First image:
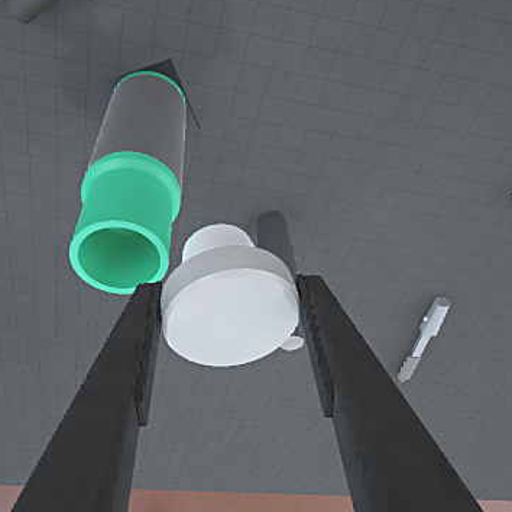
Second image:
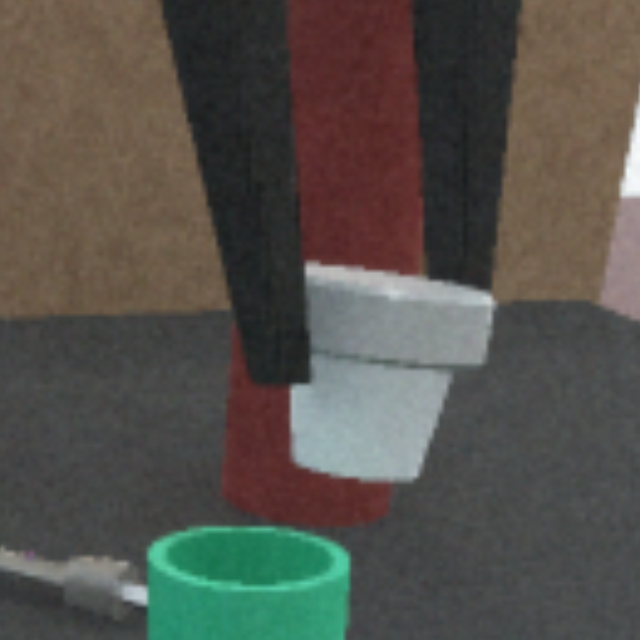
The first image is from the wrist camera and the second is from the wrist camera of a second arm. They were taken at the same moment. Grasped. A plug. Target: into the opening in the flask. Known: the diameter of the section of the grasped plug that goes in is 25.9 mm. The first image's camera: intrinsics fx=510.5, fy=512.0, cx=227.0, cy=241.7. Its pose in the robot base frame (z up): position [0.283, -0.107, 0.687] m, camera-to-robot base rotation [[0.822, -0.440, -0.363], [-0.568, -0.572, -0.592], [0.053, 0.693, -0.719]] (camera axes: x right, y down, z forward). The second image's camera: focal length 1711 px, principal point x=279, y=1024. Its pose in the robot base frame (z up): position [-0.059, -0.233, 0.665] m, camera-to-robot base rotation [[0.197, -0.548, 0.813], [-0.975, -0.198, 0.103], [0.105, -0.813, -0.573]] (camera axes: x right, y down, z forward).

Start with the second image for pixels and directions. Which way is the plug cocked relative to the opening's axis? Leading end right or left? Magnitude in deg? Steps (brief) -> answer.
Leading end at x=355, y=467
20 mm back along its center line: x=373, y=338
If it were straight, that would be at x=363, y=339
The difference has a component of 10.1 px right
At about 6.27 px/mm, that's 10.1 / 6.27 = 1.6 mm
Its back end leans asin(1.6 / 20) = 5° that way, so its leading end points left
=> left, 5°

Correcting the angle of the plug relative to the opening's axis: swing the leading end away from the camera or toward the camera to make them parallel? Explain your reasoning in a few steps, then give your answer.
If it were straight, the plug would be seen about 75° from end-on
It's seen about 81° from end-on
Its back end leans 81 - 75 = 6° away from the camera, so its leading end points toward the camera
=> away

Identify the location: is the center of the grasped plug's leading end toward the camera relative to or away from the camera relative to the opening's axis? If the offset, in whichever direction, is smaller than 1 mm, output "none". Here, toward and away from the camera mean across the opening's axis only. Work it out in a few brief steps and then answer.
The second image: leading end at x=355, y=467, opening at x=249, y=556
The first image: leading end at x=217, y=251, opening at x=119, y=259
Let g be the gap along the axis, d the offset away from the second image's camera, and s the offset to the right in the second image
s ≈ 16.1 mm
In the second image it looks 15.0 mm out along the axis: 0.95 g + 0.31 d - 0.01 s = 15.0
In the first image it looks -7.4 mm out along the axis: 0.68 g - 0.64 d + 0.36 s = -7.4
Solving: g = 6.9 mm, d = 27.9 mm
=> away
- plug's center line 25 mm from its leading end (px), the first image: x=231, y=313
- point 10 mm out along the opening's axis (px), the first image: x=115, y=281
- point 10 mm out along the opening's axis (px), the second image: x=251, y=491
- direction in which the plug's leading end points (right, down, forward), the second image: [-0.12, 0.88, 0.46]
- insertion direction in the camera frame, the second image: [-0.04, 0.84, 0.55]
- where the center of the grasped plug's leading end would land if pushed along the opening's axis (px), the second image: x=352, y=508
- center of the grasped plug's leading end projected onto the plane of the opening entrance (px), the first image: x=217, y=237

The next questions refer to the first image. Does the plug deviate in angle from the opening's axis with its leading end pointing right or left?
left
